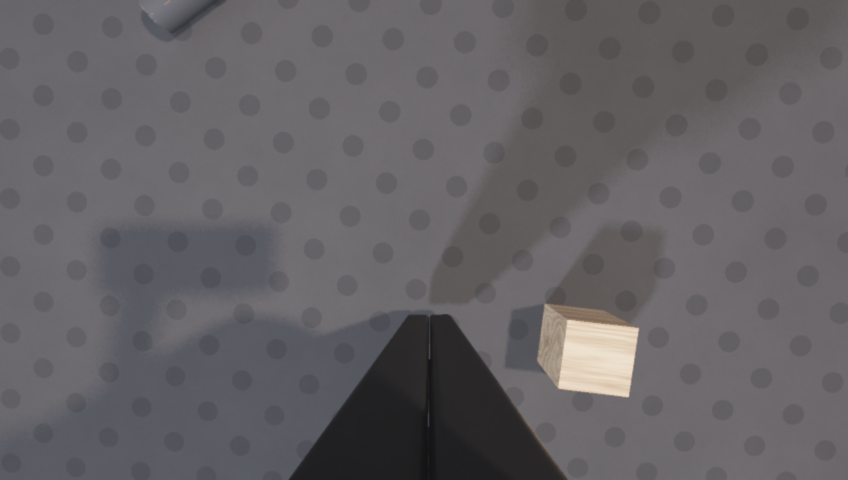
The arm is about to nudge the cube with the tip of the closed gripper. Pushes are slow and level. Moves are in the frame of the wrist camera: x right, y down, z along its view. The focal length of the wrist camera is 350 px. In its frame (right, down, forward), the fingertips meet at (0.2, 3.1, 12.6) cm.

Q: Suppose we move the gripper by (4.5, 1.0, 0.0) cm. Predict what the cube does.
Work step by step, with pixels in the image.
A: The push goes from (429, 325) to (554, 353).
In the image, it goes mostly right.
The center of mass is at (583, 346). Projected to the push's height, it's at (579, 343).
The push's line passes below the center of mass.
Pushing right, below the center of mass, turns it counterclockwise.
Answer: It slides, and turns counterclockwise by about 30° (seen from above).
